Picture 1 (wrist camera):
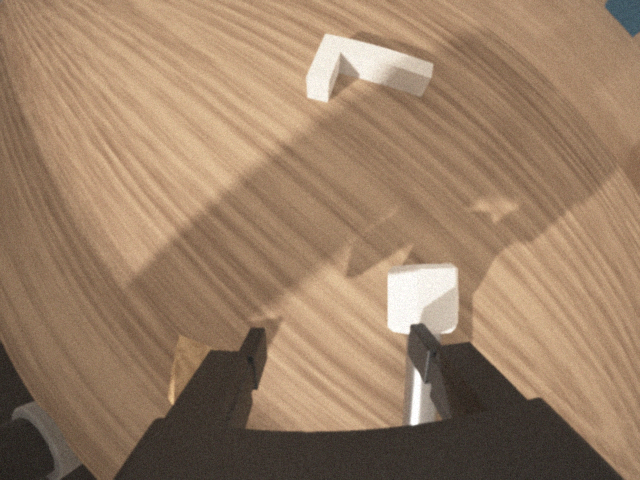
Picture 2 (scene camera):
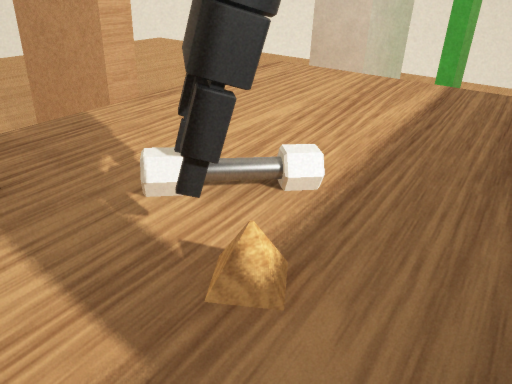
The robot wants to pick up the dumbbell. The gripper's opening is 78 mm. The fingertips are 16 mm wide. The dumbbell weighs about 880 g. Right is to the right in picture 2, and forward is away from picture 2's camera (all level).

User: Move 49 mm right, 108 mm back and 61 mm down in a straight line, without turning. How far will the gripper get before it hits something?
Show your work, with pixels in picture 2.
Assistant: Path of the gripper's tip: (185, 170) to (234, 313)
Height above the table: 48 mm to -14 mm
After 60 mm, a finger hits the pyramid at (223, 264).
Answer: About 60 mm
